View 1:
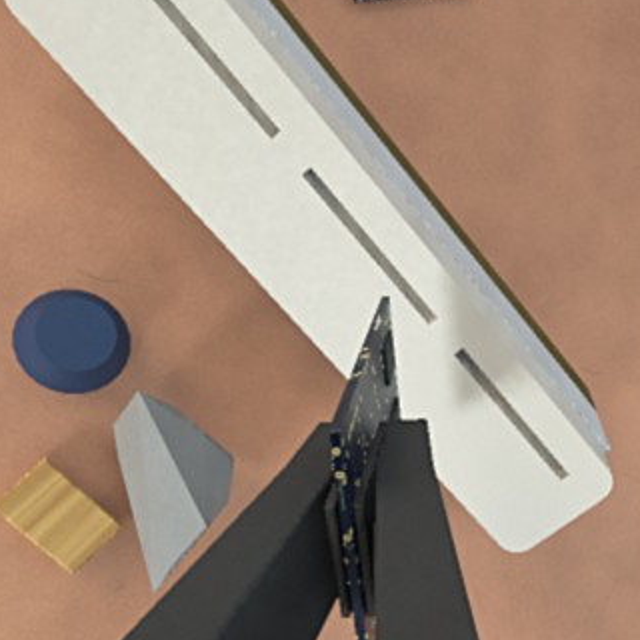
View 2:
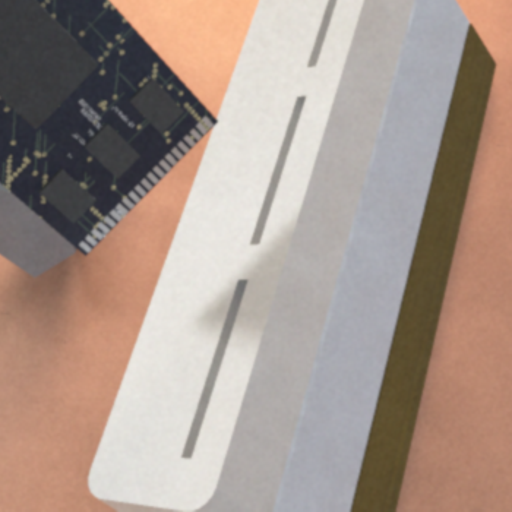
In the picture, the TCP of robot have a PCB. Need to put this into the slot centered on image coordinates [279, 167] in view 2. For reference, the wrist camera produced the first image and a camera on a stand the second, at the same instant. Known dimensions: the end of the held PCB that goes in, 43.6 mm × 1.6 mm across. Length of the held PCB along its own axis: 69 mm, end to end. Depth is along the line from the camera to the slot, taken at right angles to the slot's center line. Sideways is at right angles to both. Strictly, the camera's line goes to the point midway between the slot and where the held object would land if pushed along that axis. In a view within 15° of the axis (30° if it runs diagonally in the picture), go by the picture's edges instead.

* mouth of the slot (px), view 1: (372, 249)
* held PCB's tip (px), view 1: (395, 395)
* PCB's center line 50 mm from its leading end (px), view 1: (369, 508)
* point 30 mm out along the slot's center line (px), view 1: (355, 278)
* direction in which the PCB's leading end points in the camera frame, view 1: [-0.03, -0.39, 0.92]
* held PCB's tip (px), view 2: (151, 187)
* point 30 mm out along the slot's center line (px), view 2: (216, 96)
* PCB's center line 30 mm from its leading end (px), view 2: (72, 111)
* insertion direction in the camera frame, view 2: [0.54, 0.56, 0.63]
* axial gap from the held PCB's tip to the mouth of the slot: 29.1 mm
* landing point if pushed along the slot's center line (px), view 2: (217, 252)
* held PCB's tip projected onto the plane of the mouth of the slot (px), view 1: (405, 352)
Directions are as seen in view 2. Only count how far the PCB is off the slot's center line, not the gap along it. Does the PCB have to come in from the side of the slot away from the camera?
No
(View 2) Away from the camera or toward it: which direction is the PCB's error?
Toward the camera.
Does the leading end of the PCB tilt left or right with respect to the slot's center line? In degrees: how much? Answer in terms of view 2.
0.0°
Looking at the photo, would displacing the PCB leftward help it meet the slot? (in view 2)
No
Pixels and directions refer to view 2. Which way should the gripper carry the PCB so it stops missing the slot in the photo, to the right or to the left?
It should carry it to the right.
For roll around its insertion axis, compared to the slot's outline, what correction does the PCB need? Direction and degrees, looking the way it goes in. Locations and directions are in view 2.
Counterclockwise 35.5°
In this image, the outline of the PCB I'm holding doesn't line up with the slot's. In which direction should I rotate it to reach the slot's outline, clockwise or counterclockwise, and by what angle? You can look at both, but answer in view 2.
Counterclockwise, 35.5°.
